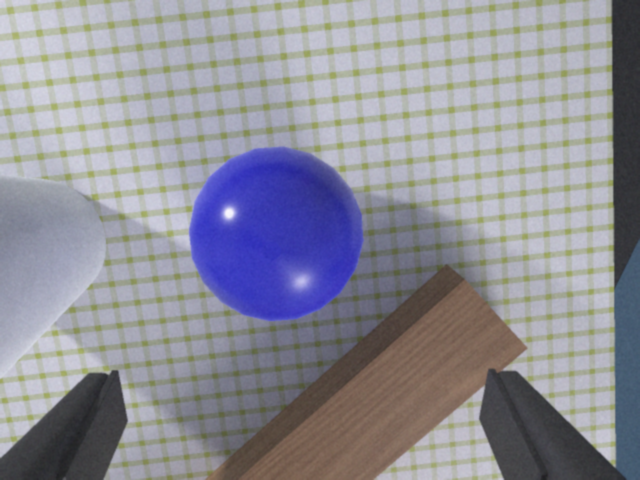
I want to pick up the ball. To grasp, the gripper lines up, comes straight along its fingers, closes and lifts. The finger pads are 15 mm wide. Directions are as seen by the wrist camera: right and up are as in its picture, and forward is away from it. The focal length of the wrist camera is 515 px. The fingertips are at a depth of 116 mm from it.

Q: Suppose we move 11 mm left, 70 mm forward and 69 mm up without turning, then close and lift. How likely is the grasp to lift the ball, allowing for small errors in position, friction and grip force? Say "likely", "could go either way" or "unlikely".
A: unlikely

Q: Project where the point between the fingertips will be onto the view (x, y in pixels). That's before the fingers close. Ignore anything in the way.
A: (281, 144)

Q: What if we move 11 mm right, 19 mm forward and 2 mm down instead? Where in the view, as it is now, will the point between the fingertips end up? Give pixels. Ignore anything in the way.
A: (348, 382)

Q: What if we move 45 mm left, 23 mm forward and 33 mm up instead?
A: (139, 248)

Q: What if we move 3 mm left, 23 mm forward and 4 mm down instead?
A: (296, 384)

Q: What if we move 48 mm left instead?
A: (91, 394)
